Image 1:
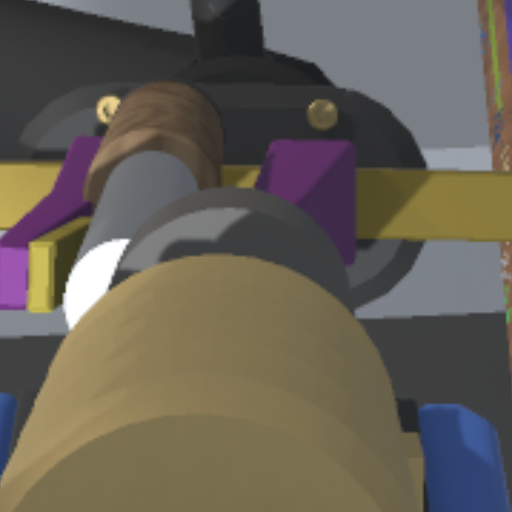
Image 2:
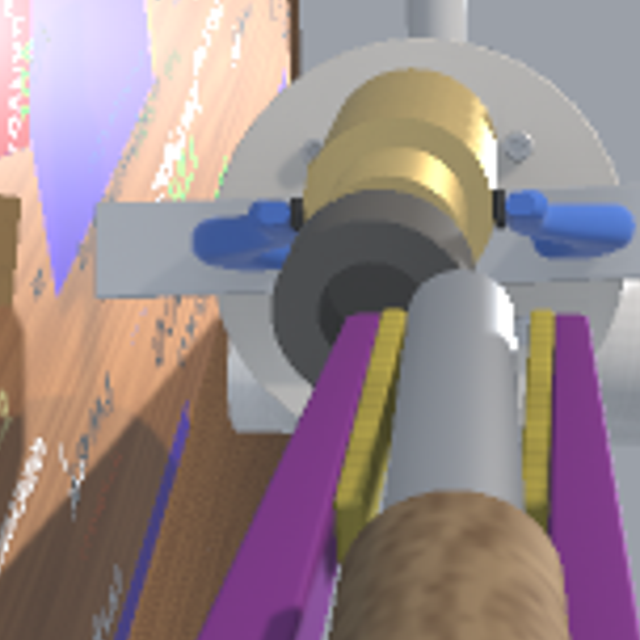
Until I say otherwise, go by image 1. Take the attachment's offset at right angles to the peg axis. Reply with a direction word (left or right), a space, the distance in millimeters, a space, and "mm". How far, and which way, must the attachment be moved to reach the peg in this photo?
left 9 mm

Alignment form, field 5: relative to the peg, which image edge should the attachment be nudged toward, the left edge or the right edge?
Left edge
